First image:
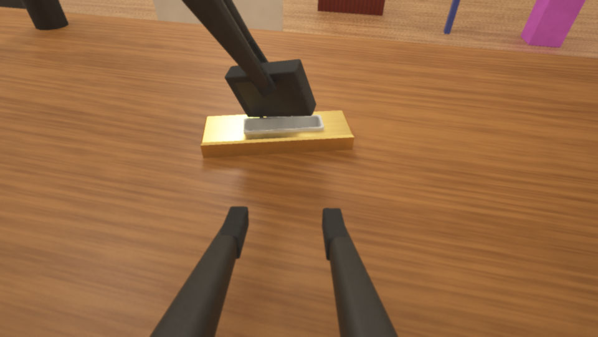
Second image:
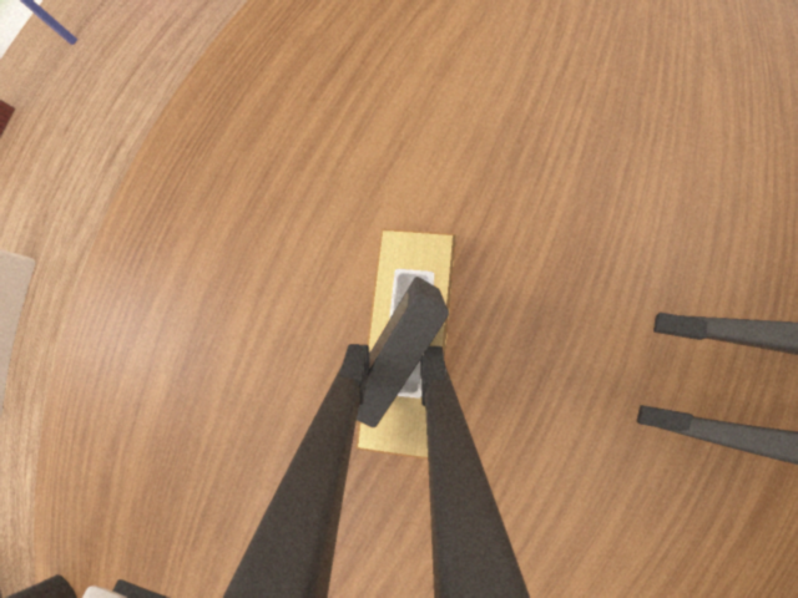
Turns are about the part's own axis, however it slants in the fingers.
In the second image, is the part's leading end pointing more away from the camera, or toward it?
Away
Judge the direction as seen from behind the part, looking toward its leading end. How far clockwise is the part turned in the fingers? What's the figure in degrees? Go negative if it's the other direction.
29.3
